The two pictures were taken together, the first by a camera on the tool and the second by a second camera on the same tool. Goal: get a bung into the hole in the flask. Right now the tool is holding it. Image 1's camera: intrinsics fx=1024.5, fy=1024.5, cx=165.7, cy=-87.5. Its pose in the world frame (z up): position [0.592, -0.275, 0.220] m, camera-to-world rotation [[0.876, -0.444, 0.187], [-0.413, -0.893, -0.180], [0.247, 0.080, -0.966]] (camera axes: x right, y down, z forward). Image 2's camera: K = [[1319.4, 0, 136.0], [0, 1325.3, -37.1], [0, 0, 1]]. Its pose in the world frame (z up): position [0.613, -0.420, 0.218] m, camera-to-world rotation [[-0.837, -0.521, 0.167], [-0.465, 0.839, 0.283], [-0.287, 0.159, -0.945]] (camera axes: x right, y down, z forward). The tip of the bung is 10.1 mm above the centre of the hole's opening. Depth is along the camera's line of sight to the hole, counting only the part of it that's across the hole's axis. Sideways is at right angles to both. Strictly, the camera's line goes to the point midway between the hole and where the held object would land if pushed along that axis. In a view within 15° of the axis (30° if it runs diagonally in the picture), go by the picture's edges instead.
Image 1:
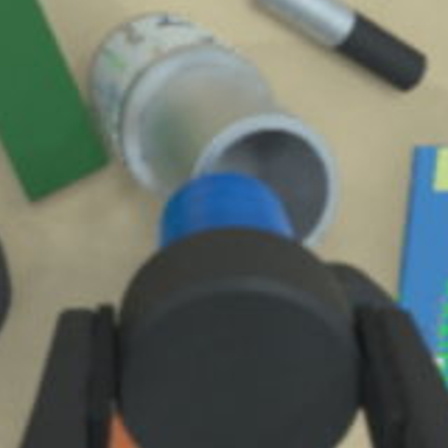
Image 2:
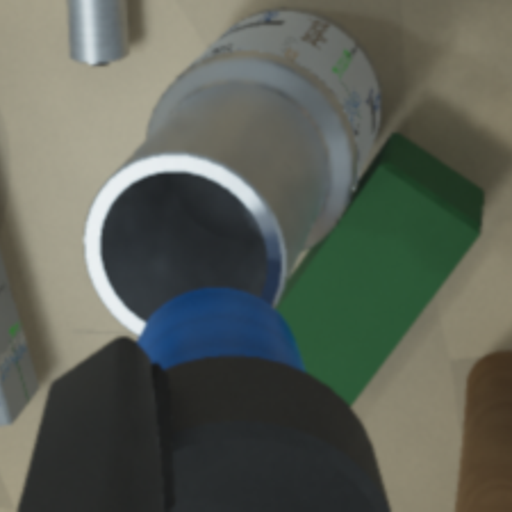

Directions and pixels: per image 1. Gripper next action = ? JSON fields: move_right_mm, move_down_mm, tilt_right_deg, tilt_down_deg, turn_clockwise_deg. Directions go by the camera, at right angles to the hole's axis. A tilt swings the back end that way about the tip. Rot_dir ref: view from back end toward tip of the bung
{"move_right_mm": 10.3, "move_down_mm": -0.8, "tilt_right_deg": 14, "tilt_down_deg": -10, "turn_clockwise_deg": 0}
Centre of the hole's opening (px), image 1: x=267, y=193
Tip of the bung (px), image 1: x=223, y=229
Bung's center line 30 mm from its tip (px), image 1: x=237, y=373
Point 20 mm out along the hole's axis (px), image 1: x=316, y=244
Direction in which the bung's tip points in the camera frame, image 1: [0.00, -0.26, 0.97]
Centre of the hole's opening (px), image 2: x=181, y=254
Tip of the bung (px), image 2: x=215, y=362
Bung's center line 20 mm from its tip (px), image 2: x=227, y=476
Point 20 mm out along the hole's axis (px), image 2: x=133, y=324
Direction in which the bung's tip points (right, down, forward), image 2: [0.00, -0.26, 0.97]
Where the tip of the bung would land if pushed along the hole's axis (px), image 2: x=235, y=324
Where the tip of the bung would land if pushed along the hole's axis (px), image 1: x=203, y=204

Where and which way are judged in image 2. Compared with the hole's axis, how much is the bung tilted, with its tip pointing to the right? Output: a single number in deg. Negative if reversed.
-17

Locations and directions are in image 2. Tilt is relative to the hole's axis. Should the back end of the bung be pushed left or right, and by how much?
Left, 17°

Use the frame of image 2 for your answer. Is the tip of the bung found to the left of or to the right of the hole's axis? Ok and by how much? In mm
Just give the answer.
Right, 9.6 mm
